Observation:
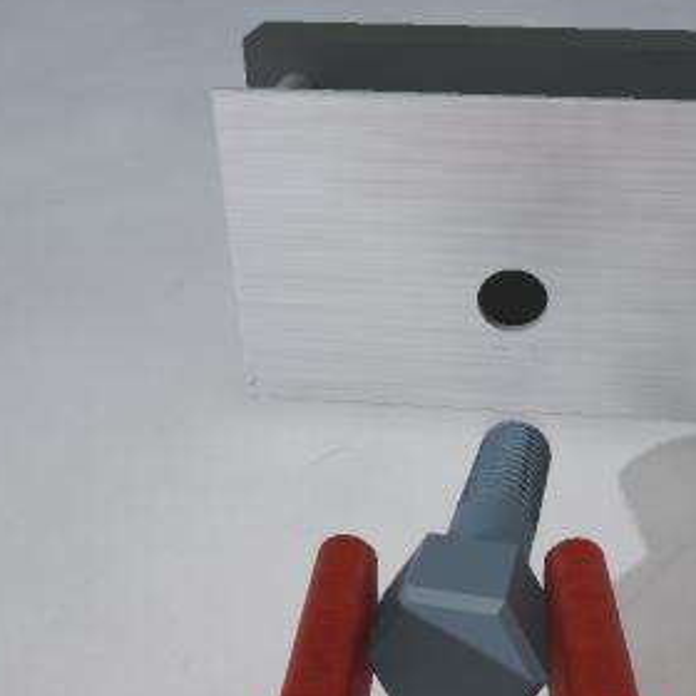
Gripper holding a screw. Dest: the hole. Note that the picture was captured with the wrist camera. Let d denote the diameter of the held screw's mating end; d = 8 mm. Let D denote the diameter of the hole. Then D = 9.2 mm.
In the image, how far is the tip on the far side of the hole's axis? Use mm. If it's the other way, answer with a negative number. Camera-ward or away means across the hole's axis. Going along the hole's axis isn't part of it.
5

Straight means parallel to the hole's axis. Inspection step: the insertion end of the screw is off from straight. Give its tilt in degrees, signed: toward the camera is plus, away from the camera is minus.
-11°

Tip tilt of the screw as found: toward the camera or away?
As found, the tip is tilted 11° away from the camera.

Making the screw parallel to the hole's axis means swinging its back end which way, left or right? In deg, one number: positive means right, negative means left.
7

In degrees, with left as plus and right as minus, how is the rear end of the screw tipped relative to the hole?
+7°
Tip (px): (516, 452)
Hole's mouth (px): (512, 301)
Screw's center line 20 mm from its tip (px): (485, 554)
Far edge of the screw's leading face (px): (513, 483)
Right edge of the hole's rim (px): (548, 303)
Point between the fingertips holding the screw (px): (460, 589)
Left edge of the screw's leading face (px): (481, 447)
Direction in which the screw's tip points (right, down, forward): [0.21, -0.32, 0.92]
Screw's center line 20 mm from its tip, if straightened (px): (509, 589)
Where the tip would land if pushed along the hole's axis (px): (521, 337)
